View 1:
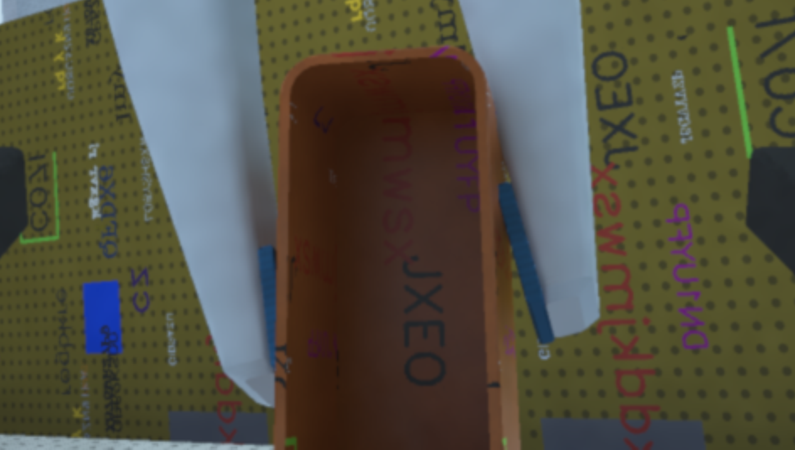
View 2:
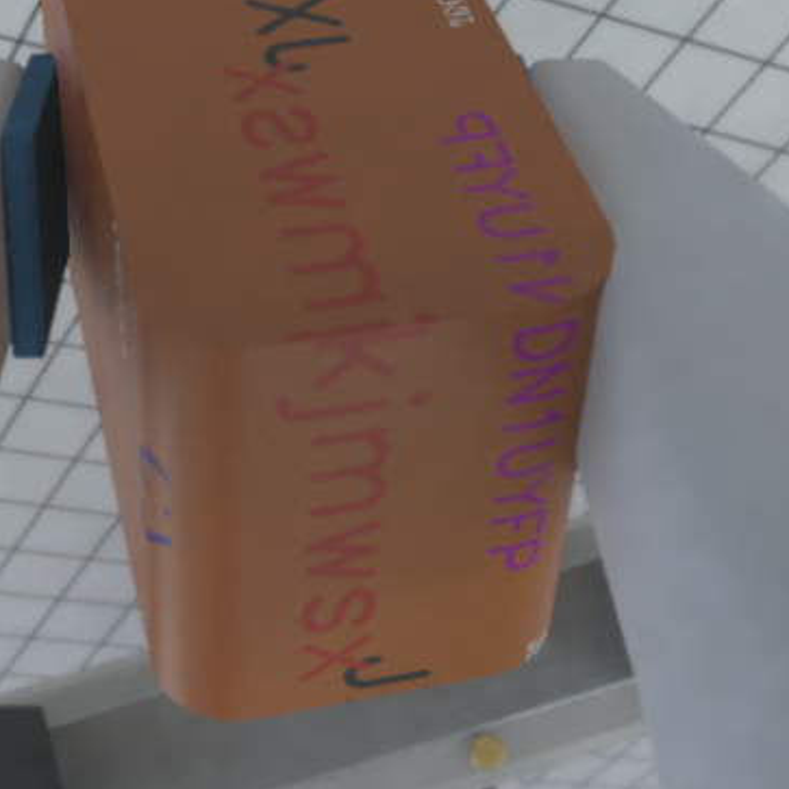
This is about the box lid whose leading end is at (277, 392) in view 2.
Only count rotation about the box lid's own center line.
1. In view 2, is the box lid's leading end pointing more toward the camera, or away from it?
Away

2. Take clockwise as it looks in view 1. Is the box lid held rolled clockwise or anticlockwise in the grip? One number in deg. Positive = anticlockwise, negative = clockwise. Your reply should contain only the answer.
-13

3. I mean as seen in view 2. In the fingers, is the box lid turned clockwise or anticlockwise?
Anticlockwise

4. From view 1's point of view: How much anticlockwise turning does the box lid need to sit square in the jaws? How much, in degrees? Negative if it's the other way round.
+13

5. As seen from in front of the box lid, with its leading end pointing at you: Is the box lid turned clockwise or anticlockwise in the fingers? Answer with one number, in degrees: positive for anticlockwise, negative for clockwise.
-13
